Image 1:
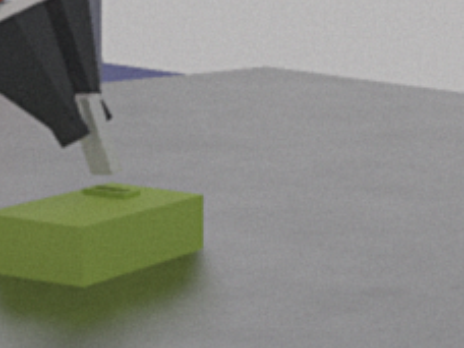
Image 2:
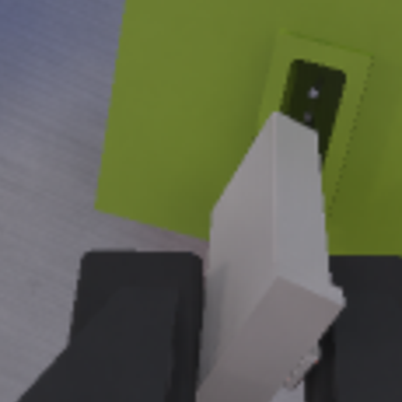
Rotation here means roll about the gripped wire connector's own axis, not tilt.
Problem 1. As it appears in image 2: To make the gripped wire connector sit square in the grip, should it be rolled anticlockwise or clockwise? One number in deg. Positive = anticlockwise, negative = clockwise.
+28
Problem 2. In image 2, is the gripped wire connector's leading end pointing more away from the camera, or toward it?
Away
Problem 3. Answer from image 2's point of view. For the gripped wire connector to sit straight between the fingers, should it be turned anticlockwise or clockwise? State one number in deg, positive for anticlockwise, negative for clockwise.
+28
